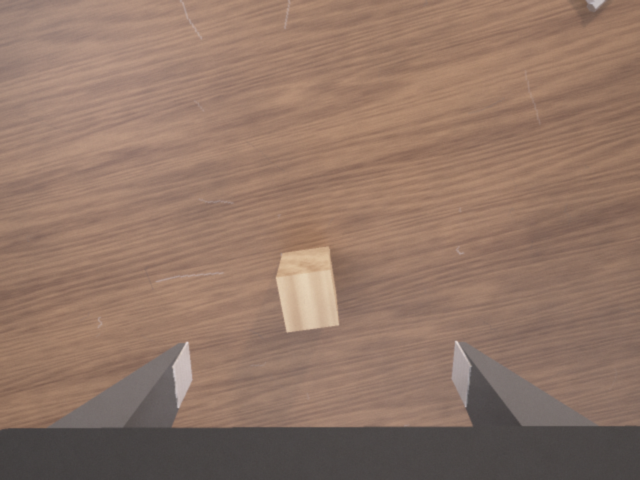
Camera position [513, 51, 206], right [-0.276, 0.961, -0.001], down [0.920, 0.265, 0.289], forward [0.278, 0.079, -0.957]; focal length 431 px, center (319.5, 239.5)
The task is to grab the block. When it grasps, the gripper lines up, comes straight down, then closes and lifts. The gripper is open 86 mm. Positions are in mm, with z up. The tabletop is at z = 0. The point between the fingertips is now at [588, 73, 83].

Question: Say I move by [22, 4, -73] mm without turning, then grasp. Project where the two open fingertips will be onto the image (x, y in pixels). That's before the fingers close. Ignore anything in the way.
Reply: [231, 318] and [402, 318]

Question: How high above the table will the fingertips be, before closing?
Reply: 10 mm

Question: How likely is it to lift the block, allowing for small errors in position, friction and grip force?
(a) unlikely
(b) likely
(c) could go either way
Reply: c
